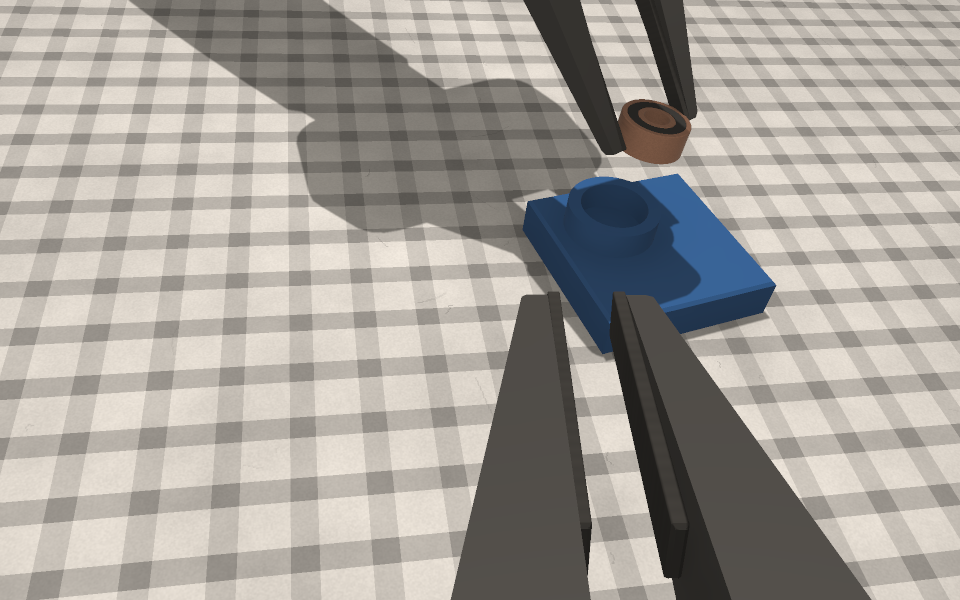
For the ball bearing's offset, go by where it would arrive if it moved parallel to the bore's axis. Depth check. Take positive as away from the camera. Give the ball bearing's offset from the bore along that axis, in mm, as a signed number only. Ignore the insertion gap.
+5.6
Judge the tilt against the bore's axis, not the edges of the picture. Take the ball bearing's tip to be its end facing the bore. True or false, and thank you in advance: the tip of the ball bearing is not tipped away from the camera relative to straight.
True
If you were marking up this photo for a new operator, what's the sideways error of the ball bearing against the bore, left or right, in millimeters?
Right, 5.0 mm
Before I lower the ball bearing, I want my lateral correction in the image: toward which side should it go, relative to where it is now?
The left.
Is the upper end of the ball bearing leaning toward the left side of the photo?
No
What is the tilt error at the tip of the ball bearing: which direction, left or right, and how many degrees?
Left, 3.7°
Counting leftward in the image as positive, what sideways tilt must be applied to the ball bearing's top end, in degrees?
3.7°
